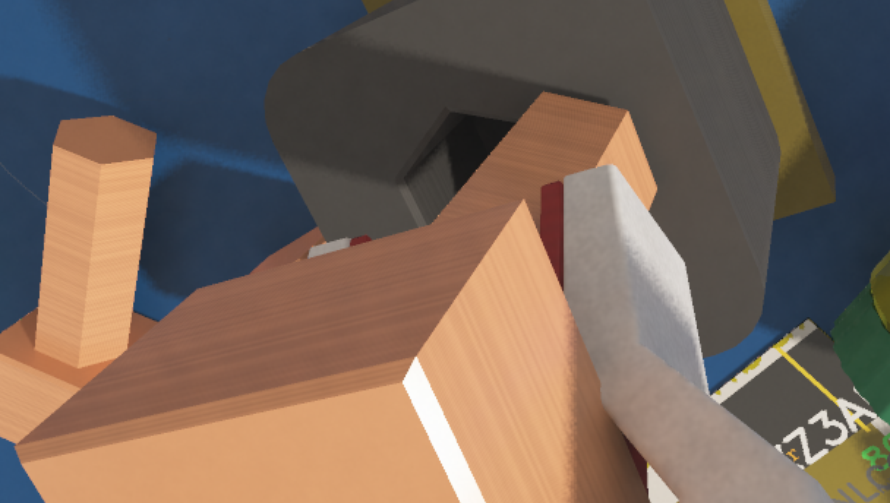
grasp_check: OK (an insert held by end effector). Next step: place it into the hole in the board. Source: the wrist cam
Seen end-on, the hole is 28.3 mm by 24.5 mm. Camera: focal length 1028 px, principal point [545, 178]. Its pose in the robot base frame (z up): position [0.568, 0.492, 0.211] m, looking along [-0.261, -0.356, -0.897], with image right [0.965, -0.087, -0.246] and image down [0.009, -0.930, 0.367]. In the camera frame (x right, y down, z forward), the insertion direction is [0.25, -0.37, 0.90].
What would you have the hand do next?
Roll the insert 3 degrees anticlockwise, as seen from its tail end. Move the insert 0.0137 m to the left and 0.0067 m toward the bottom of the picture. Then push it straight in.
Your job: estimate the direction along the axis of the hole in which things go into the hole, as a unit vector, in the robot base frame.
[0.00, 0.00, -1.00]
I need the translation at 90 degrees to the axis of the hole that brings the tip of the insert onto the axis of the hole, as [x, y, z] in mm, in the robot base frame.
[-14.2, -5.5, 0.0]
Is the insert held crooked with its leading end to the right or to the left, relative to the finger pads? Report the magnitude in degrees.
0 degrees
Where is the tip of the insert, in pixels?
[574, 169]
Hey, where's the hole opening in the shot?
[488, 196]
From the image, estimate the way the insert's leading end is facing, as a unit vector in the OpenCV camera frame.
[0.25, -0.38, 0.89]
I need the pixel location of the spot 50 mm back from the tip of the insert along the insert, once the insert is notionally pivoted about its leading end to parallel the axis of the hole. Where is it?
[463, 348]
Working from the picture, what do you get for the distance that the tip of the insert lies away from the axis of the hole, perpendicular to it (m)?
0.0152 m
